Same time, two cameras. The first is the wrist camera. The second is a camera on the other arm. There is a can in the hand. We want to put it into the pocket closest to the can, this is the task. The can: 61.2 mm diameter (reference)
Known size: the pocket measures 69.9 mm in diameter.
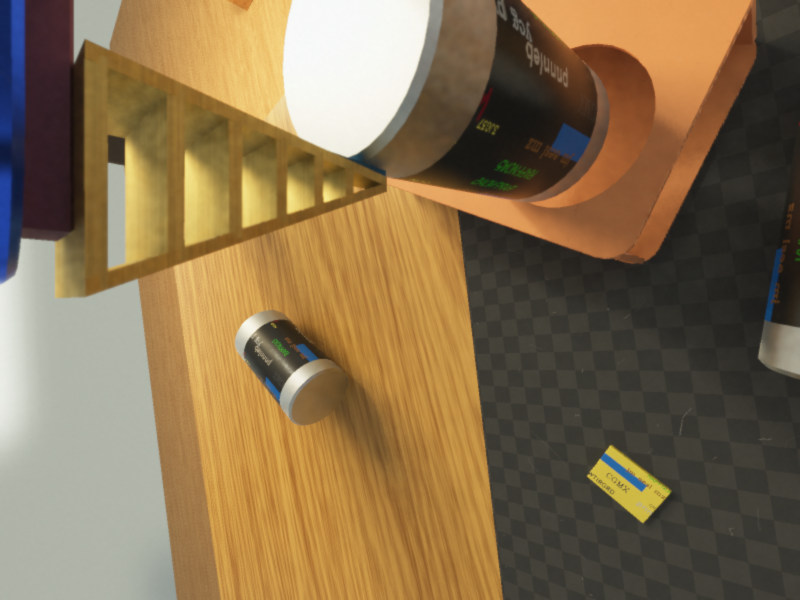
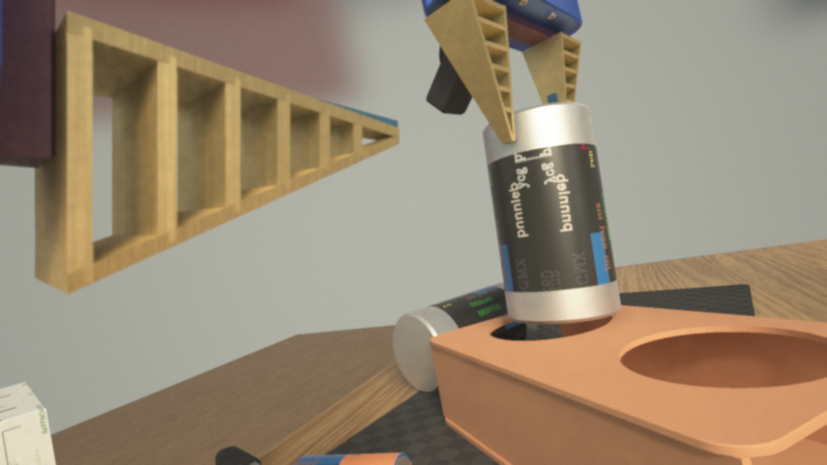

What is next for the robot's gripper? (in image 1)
Tilt the can's rear end 4 degrees toward the top of the picture, pivoting on its leading end. Shift the can 9.9 mm right. Then slide it straight in.
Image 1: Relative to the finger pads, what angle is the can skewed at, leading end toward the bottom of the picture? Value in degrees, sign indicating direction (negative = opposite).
-5
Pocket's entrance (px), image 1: (564, 129)
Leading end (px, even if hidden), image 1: (538, 134)
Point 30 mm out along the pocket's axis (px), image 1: (536, 106)
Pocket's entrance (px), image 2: (547, 323)
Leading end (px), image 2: (562, 313)
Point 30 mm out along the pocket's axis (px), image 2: (537, 273)
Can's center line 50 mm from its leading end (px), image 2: (550, 227)
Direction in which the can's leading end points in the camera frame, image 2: [0.13, 0.99, -0.05]
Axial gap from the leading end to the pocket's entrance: 5.1 mm
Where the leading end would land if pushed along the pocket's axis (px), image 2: (564, 322)
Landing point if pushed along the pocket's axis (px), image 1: (543, 137)
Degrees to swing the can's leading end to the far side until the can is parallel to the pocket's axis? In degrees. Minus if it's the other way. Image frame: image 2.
3
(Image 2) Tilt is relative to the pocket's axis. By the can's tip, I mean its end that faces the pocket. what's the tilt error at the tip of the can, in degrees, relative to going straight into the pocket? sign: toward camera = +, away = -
+3°
